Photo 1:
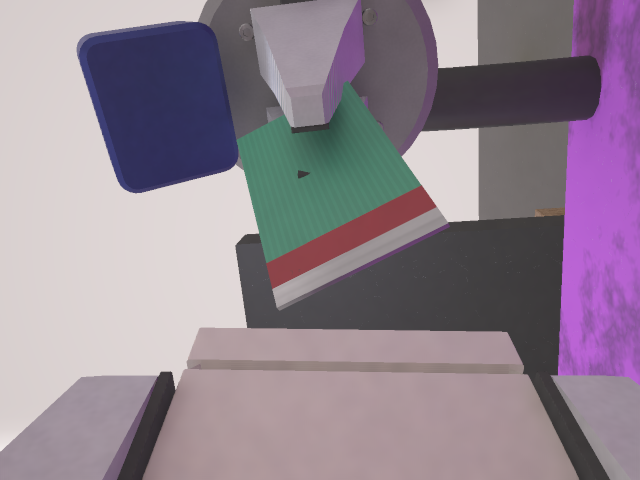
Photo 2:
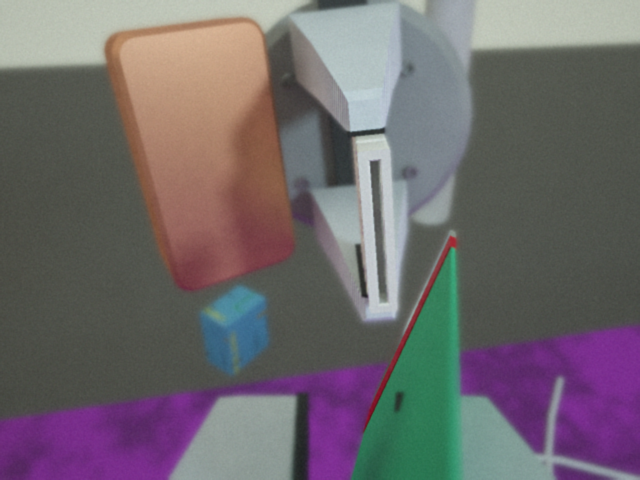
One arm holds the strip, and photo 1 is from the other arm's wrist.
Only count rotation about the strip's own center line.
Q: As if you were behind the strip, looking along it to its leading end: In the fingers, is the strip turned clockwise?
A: Yes
